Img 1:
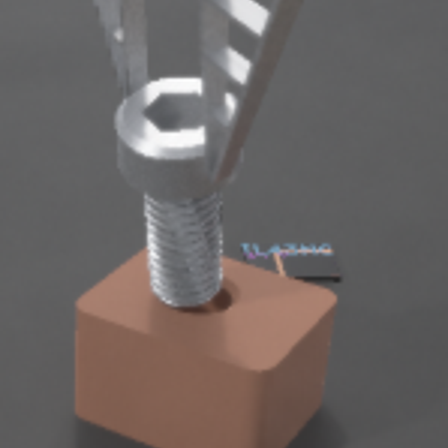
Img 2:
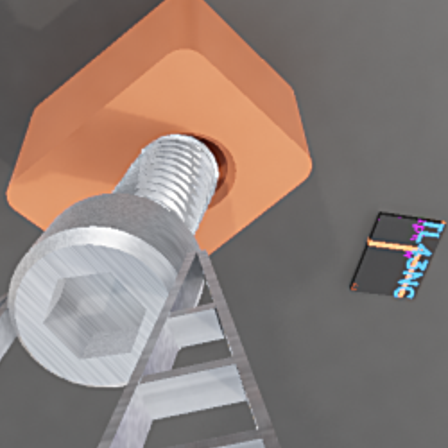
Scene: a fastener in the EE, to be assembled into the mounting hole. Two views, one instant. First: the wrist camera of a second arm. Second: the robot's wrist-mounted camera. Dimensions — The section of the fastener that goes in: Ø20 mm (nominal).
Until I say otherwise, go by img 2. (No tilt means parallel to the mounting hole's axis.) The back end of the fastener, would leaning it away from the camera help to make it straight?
Yes
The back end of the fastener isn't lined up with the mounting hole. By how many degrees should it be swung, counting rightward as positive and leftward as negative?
+13°
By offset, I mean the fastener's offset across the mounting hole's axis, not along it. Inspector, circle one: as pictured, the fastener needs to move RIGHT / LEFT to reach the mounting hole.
Right
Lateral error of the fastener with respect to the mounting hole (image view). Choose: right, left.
Left
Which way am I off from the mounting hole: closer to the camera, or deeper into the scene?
Closer to the camera.
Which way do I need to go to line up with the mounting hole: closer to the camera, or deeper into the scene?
Deeper into the scene.
